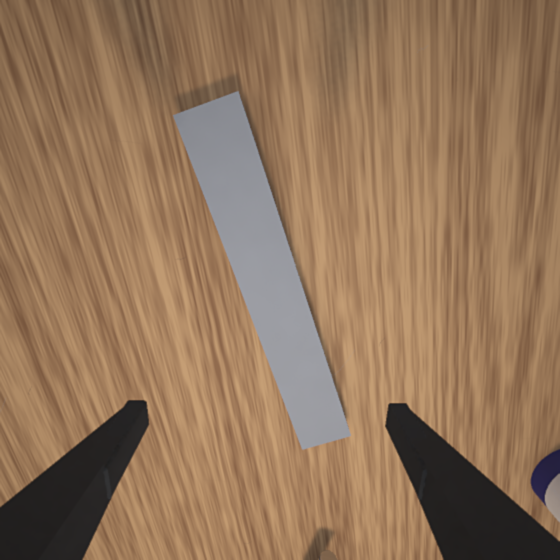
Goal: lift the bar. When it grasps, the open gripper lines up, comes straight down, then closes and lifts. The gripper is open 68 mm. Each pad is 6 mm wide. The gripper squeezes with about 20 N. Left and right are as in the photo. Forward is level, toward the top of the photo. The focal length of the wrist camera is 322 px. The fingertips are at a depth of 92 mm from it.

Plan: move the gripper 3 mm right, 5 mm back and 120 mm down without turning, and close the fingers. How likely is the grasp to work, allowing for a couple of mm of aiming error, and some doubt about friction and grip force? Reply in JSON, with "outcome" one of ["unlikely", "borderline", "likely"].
{"outcome": "likely"}

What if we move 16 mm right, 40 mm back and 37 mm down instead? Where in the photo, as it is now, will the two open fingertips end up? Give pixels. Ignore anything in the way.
(229, 432) and (385, 433)

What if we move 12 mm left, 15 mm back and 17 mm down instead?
(136, 416) and (330, 418)

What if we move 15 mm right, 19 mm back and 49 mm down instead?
(228, 372) and (379, 374)

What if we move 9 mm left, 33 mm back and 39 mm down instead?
(170, 416) and (328, 417)

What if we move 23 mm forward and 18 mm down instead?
(161, 314) and (374, 317)

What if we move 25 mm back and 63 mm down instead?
(201, 368) and (338, 369)

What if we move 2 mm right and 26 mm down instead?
(181, 363) and (368, 365)
